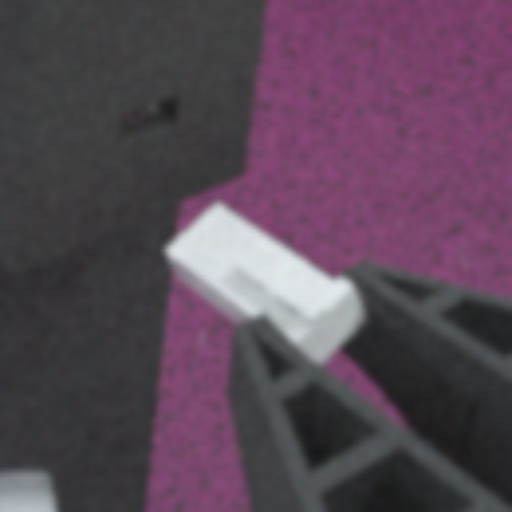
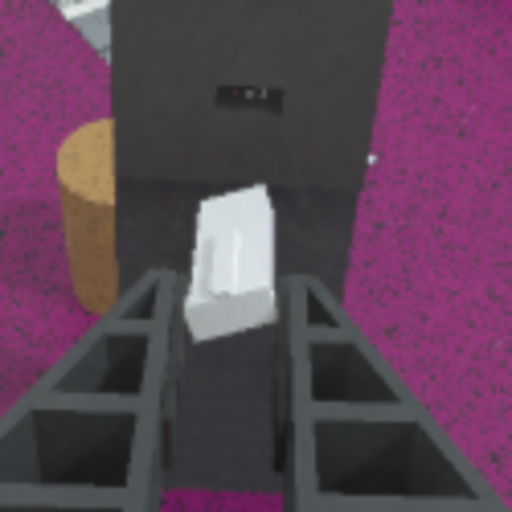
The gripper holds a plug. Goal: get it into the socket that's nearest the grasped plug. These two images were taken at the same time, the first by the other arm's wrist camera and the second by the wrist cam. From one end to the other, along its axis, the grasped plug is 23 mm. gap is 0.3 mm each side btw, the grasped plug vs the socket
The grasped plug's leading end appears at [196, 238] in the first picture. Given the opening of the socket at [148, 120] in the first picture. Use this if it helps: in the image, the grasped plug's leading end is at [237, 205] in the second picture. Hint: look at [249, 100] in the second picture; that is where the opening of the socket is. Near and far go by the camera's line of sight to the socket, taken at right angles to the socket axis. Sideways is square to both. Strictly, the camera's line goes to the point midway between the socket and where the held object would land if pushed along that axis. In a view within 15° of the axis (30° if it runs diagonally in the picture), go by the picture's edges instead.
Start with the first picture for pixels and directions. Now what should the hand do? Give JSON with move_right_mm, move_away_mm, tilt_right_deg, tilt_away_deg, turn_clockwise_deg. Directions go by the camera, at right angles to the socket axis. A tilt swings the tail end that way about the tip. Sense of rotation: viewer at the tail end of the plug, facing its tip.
{"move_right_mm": 6.2, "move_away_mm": -6.4, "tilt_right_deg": -8, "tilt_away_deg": 11, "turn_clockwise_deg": 21}
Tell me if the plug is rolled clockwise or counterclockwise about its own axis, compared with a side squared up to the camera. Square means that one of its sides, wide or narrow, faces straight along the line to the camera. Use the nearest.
clockwise
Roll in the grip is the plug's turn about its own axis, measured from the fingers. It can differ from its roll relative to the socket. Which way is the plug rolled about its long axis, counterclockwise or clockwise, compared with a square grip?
counterclockwise
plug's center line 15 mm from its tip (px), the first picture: [279, 298]
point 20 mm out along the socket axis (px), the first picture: [253, 222]
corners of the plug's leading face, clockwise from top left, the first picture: [163, 249], [215, 201], [227, 228], [176, 275]
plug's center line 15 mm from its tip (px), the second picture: [233, 273]
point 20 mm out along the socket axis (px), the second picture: [245, 204]
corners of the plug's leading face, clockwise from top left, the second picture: [201, 200], [263, 183], [272, 210], [211, 227]
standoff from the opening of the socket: 11.9 mm
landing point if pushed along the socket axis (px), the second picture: [239, 145]
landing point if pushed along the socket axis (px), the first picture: [138, 178]
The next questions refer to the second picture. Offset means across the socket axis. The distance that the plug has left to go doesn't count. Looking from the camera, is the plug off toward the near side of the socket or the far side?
Far side
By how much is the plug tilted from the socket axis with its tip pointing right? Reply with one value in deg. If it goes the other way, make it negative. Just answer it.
0
